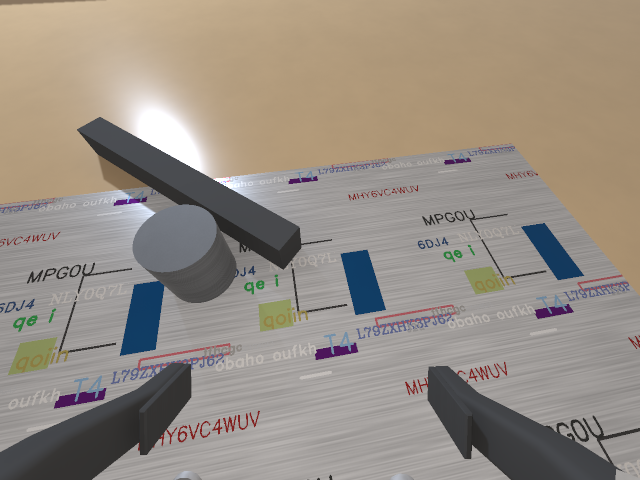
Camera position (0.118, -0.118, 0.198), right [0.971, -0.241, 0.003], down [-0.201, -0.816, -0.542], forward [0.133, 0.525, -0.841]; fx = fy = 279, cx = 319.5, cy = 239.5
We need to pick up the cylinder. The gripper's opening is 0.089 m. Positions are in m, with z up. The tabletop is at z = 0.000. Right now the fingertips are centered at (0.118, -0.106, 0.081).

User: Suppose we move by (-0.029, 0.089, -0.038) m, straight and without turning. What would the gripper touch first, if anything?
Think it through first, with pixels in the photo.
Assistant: Path of the gripper's tip: (309, 381) to (237, 250)
Height above the table: 0.081 m to 0.043 m
After 0.077 m, a finger hits the cylinder at (161, 272).
Answer: The cylinder

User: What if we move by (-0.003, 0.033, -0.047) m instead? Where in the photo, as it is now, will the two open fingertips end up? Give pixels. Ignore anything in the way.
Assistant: (217, 329) and (370, 331)

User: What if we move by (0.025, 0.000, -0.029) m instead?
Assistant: (268, 373) and (455, 375)

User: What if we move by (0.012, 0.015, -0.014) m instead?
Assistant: (230, 341) and (426, 343)

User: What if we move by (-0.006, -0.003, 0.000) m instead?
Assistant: (175, 392) and (416, 395)

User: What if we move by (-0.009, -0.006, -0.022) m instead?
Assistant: (188, 407) and (397, 410)

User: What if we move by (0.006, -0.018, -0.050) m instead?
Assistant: (241, 427) and (421, 429)
